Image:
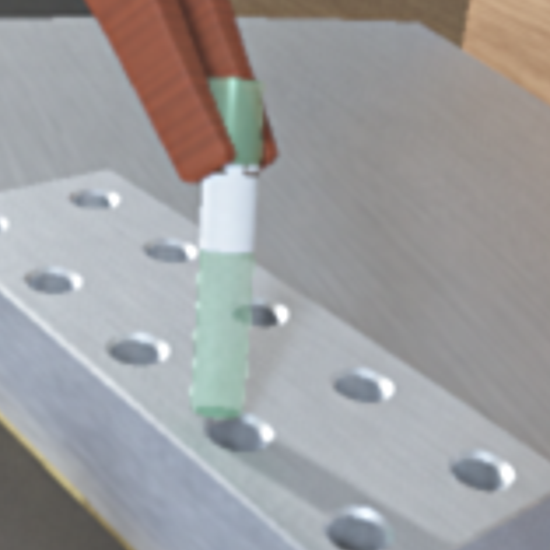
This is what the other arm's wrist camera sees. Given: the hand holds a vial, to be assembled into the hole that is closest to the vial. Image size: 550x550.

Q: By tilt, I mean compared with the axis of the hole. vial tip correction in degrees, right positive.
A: -4
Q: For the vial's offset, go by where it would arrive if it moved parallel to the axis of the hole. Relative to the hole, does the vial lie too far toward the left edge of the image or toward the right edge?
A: It lies too far toward the left edge.
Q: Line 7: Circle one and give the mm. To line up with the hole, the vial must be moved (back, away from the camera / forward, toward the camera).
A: Forward, toward the camera, 2.3 mm
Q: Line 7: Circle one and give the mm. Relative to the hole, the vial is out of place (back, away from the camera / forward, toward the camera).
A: Back, away from the camera, 2.3 mm
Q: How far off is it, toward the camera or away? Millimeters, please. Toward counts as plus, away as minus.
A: -2.3 mm
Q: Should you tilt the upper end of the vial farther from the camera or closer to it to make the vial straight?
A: closer
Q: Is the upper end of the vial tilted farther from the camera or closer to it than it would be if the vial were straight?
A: farther
